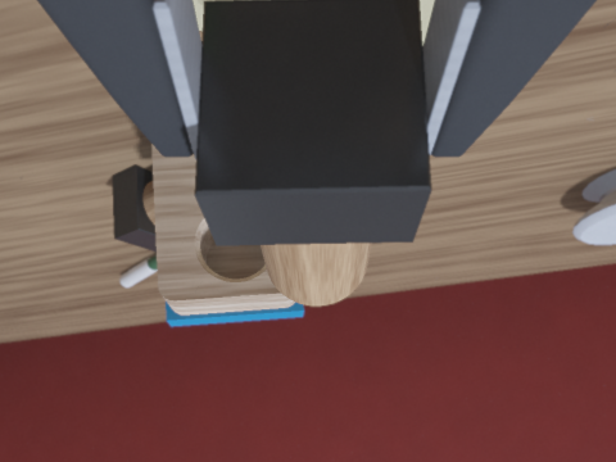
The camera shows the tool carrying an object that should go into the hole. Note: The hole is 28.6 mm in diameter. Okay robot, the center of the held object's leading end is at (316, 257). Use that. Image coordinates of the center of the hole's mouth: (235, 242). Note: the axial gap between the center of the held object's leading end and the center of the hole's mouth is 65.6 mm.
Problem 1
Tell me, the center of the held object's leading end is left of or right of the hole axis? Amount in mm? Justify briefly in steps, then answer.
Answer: Tip at (316, 257), hole at (235, 242)
Gap along the axis ≈ 65.6 mm
Pushed straight in, it lands at (305, 312)
Its miss has a component of 66.1 px right
Scale that way ≈ 2.54 px/mm
Offset = 66.1 / 2.54 = 26.0 mm
Final answer: 26.0 mm right
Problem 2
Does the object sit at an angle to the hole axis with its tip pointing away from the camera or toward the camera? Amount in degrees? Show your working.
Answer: If it were straight, the object would be seen about 19° from end-on
It's seen about 23° from end-on
Its rear end leans 23 - 19 = 4° away from the camera, so its tip points toward the camera
Final answer: 4° toward
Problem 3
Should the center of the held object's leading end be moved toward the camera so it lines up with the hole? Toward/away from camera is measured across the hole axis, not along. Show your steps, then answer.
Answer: Tip at (316, 257), hole at (235, 242)
Gap along the axis ≈ 65.6 mm
Pushed straight in, it lands at (305, 312)
Its miss has a component of 72.2 px toward the camera
Scale that way ≈ 2.45 px/mm
Offset = 72.2 / 2.45 = 29.5 mm
Final answer: no
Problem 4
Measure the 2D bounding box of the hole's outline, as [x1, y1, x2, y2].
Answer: [199, 208, 271, 277]
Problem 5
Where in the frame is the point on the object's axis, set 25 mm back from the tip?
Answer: (315, 214)
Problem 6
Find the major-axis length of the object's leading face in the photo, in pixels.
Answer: 103
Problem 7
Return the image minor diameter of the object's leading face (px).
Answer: 95
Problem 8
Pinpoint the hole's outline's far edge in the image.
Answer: (234, 208)
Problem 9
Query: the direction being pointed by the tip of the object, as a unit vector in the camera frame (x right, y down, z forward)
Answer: [0.04, 0.24, 0.97]
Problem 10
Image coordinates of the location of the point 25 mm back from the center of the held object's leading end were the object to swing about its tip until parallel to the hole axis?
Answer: (323, 221)
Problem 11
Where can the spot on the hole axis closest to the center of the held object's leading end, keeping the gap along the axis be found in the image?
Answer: (218, 160)
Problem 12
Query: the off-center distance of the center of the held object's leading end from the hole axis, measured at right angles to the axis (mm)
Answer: 39.3
